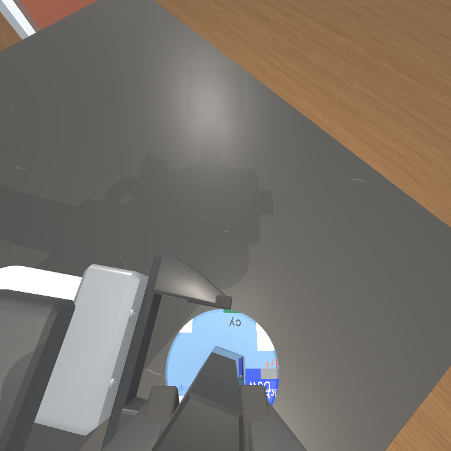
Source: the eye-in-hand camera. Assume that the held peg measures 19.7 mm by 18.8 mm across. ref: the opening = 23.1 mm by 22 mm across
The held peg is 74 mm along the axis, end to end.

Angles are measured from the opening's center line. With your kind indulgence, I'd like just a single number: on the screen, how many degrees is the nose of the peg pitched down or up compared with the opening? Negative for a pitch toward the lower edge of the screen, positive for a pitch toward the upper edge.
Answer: -2°
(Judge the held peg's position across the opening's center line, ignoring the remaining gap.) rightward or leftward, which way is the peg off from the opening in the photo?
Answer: leftward
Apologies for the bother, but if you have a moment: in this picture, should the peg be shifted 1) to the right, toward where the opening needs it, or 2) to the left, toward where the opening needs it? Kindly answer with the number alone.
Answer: 1
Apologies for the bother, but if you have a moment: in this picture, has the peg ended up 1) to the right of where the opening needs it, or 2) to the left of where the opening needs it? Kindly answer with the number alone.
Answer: 2
